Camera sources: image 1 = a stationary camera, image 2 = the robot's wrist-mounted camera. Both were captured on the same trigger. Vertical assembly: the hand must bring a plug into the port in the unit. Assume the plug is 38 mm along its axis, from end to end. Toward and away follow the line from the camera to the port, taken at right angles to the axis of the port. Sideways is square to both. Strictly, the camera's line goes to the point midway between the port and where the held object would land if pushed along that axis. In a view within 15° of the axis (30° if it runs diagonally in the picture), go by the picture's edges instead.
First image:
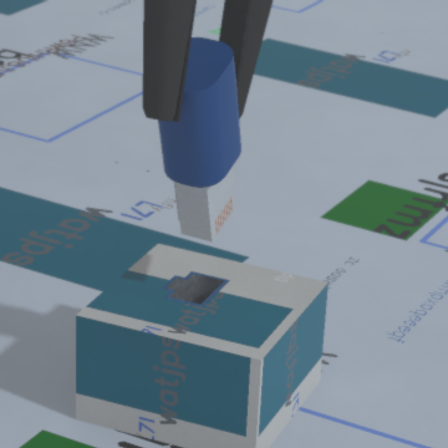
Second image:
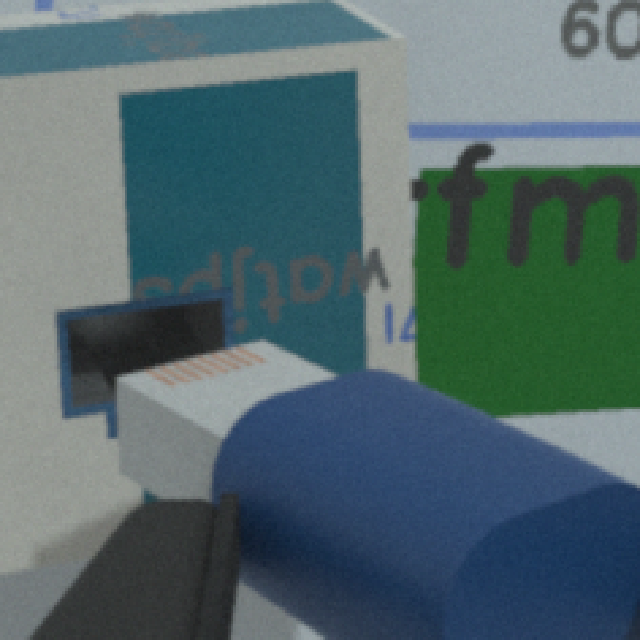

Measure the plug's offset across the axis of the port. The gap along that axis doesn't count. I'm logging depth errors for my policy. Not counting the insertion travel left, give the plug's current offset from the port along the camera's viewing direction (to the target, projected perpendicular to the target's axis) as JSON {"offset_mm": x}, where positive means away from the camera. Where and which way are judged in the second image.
{"offset_mm": -1.8}

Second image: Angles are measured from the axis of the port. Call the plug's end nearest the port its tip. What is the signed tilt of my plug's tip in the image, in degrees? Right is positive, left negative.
-18°
